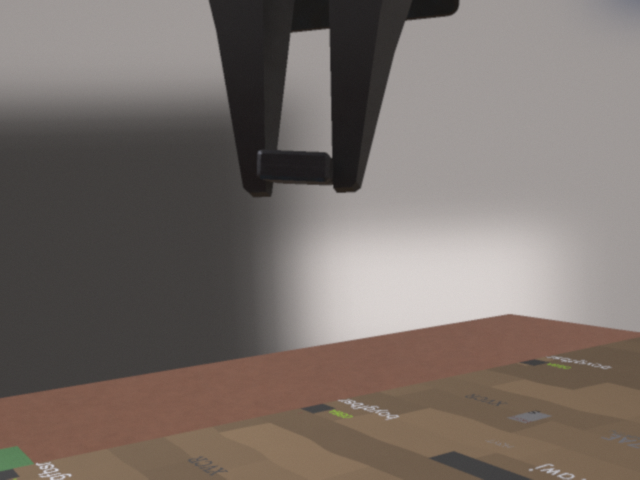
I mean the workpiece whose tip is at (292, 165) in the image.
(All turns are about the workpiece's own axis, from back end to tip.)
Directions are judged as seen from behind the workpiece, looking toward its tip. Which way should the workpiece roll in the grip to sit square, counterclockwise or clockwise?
clockwise
